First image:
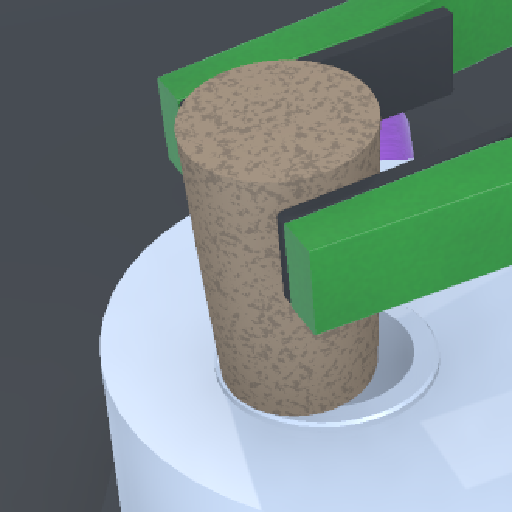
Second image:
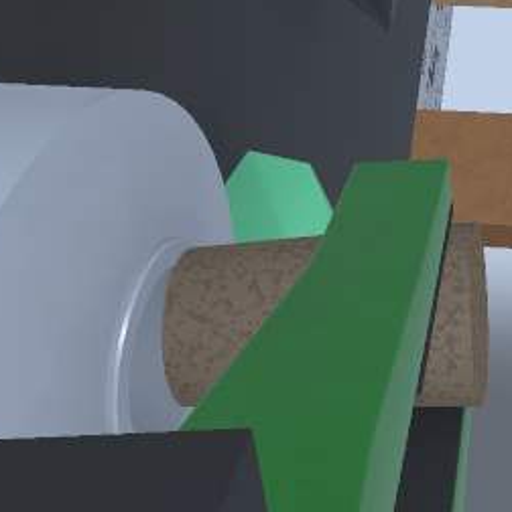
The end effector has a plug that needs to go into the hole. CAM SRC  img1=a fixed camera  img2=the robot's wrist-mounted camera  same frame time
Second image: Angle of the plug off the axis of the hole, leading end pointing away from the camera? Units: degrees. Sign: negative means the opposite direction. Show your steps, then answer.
If it were straight, the plug would be seen about 70° from end-on
It's seen about 70° from end-on
Its tail end leans 70 - 70 = 0°
=> 0

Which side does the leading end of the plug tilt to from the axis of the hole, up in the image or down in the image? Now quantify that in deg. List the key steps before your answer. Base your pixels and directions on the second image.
Leading end at (191, 325)
30 mm back along its center line: (410, 315)
If it were straight, that would be at (409, 338)
The difference has a component of 23.6 px up in the image
At about 7.67 px/mm, that's 23.6 / 7.67 = 3.1 mm
Its tail end leans asin(3.1 / 30) = 6° that way, so its leading end points down in the image
=> down, 6°

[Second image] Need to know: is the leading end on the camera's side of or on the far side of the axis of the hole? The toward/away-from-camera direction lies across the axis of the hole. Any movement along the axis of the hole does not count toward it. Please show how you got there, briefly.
The second image: leading end at (191, 325), hole at (168, 354)
The first image: leading end at (298, 359), hole at (326, 351)
Let g be the gap along the axis, d the offset away from the second image's camera, and s the offset downward in the second image
s ≈ -3.8 mm
In the second image it looks 2.3 mm out along the axis: 0.93 g + 0.36 d = 2.3
In the first image it looks -3.7 mm across the axis (right is positive): -0.98 d + 0.18 s = -3.7
Solving: g = 1.3 mm, d = 3.1 mm
=> far side

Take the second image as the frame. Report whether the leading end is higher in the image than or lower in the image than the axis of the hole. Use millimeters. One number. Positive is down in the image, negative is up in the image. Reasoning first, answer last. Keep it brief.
Leading end at (191, 325), hole at (168, 354)
Gap along the axis ≈ 1.3 mm
Pushed straight in, it lands at (181, 325)
Its miss has a component of 29.9 px up in the image
Scale that way ≈ 7.8 px/mm
Offset = 29.9 / 7.8 = 3.8 mm
=> -3.8

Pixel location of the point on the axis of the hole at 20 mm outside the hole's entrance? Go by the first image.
(321, 228)

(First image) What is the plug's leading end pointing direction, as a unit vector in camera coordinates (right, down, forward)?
[0.06, 0.73, 0.68]

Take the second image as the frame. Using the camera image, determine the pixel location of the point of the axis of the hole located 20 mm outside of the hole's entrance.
(317, 363)

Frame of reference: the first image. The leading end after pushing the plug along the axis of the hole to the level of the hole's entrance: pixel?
(299, 367)
